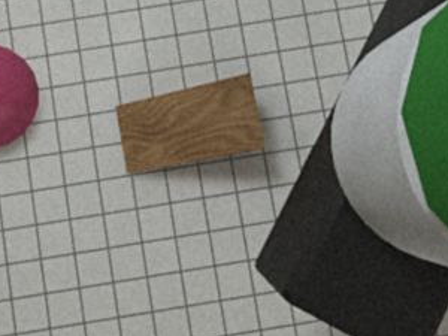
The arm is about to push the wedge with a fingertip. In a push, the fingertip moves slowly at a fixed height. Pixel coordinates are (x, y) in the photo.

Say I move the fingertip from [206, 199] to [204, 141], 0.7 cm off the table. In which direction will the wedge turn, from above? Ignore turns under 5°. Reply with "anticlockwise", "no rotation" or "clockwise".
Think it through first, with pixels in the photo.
In the photo, it goes mostly up.
The center of mass is at [203, 123].
The push's line passes through the center of mass.
Pushing up, through the center of mass, slides it with almost no turn.
Answer: no rotation
